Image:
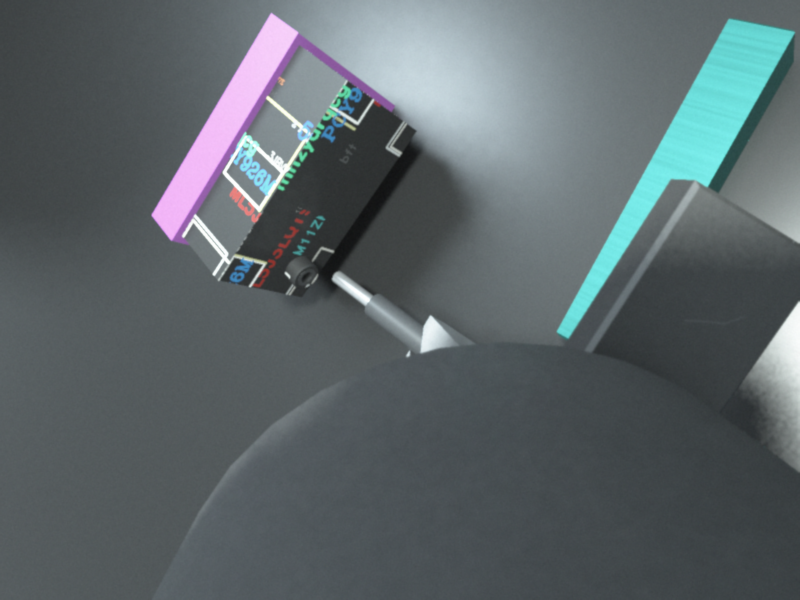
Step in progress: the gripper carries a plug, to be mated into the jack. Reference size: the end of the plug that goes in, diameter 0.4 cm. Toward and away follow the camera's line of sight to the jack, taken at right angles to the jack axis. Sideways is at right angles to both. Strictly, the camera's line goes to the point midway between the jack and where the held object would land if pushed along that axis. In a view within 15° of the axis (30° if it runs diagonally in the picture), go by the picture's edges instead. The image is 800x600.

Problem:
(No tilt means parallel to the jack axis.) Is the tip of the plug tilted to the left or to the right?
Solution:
The tip is tilted to the left.
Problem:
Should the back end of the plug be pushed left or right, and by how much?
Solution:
Left, 7°
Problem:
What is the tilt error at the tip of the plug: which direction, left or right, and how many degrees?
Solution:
Left, 7°
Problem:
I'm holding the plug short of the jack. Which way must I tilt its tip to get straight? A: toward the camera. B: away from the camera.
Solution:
A
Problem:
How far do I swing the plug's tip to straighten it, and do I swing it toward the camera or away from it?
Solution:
3°, toward the camera
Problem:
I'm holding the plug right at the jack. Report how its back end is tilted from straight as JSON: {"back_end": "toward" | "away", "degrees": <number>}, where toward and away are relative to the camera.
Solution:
{"back_end": "toward", "degrees": 3}
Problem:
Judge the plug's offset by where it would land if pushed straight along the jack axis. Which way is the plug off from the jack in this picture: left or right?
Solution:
right
